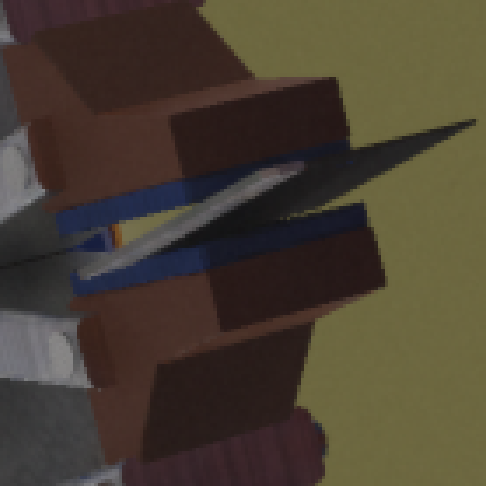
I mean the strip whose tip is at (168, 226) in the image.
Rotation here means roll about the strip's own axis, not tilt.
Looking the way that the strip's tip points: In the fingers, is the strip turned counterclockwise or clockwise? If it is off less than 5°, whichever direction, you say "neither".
Clockwise
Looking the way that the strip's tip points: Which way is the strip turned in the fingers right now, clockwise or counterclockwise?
Clockwise
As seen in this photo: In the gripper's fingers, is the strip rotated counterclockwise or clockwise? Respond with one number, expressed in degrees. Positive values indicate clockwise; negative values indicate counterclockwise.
-13.7
